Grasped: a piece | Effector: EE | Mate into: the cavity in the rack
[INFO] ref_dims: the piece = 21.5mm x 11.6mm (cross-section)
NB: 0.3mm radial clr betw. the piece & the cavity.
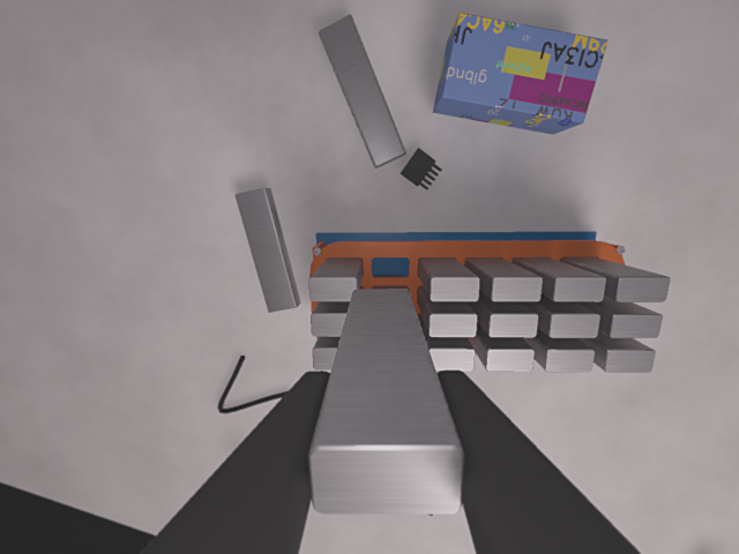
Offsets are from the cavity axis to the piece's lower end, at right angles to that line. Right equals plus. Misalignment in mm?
-6 mm

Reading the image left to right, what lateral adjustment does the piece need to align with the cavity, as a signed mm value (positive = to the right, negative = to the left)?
+6 mm
